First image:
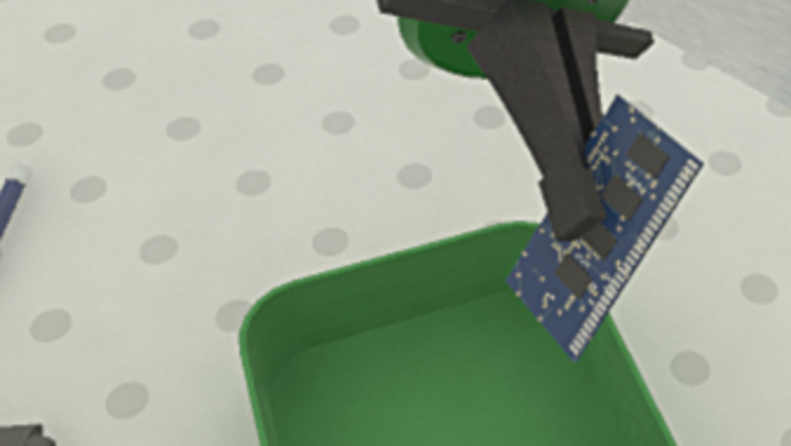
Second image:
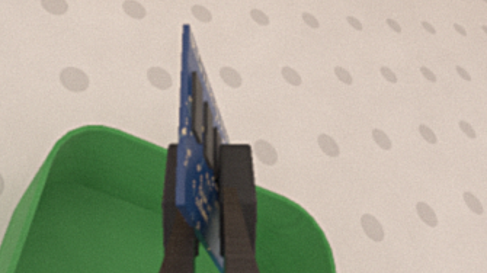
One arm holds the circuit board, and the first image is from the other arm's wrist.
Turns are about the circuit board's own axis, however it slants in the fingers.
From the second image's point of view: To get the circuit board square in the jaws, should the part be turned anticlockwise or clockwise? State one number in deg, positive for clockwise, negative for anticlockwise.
10
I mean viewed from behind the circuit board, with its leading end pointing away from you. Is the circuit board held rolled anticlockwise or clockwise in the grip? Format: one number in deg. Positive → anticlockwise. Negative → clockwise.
10
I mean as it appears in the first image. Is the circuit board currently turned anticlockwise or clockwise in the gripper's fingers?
Clockwise
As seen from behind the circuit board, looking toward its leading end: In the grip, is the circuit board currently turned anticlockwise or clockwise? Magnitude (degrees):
10 deg anticlockwise
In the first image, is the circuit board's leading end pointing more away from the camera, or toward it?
Toward
